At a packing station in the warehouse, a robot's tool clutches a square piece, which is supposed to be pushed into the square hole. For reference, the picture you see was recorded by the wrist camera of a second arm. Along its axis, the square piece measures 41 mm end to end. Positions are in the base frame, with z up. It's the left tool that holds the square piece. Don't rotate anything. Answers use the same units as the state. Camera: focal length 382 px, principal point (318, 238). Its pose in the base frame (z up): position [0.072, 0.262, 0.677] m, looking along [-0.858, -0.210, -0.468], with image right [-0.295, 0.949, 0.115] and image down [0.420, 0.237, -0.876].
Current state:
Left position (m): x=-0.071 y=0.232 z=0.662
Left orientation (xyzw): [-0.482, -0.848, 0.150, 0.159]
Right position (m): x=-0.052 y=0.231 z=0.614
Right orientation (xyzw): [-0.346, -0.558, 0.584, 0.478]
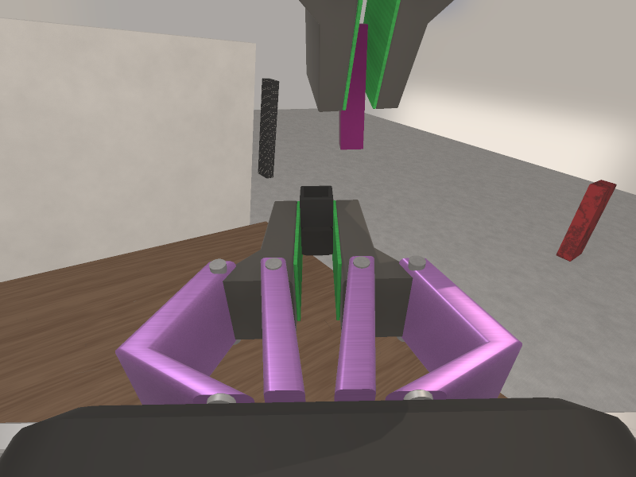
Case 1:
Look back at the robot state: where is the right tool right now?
x=-0.052 y=0.231 z=0.614
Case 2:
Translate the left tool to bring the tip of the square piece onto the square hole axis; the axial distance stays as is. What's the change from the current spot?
x=0.022 y=-0.007 z=-0.002
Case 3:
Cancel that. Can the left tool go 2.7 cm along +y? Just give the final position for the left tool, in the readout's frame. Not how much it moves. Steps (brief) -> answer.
Now at x=-0.071 y=0.232 z=0.662
Move by x=0.000 y=0.027 z=0.000
x: -0.071 + 0.000 = -0.071
y: 0.232 + 0.027 = 0.259
z: 0.662 + 0.000 = 0.662
Answer: x=-0.071 y=0.259 z=0.662
